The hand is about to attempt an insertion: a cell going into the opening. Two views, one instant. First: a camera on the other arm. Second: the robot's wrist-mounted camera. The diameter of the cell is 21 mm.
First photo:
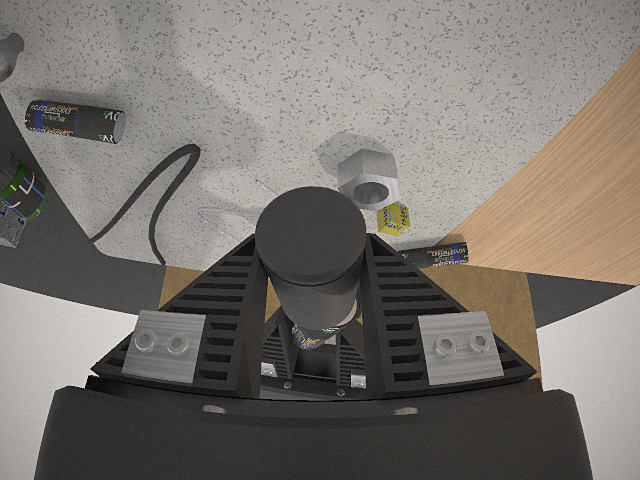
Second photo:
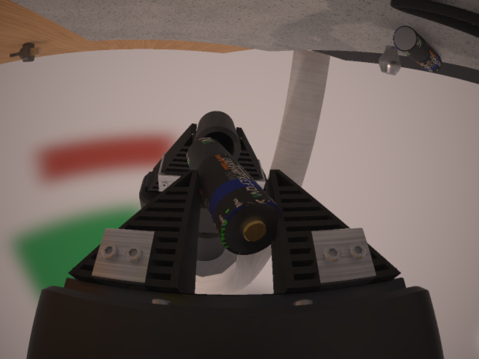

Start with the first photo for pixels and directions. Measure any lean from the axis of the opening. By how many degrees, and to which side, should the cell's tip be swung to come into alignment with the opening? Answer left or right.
13 degrees, left
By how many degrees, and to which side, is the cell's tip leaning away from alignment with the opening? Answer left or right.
13 degrees, right
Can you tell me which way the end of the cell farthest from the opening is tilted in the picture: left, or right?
Left
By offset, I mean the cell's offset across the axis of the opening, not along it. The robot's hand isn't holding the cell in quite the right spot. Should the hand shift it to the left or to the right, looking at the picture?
It should shift it to the left.
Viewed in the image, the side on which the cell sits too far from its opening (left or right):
Right
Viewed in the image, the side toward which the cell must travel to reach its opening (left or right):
Left
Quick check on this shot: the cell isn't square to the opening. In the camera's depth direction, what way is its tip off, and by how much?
Toward the camera, 4°
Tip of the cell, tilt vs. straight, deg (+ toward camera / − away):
4°
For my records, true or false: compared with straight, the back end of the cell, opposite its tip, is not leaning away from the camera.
False
